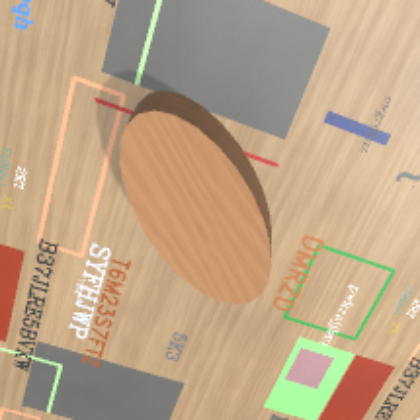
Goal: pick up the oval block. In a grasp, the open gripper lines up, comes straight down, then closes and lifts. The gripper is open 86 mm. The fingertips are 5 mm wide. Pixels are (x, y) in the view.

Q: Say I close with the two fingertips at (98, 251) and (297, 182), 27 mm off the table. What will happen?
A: The fingers miss it, and close on air.
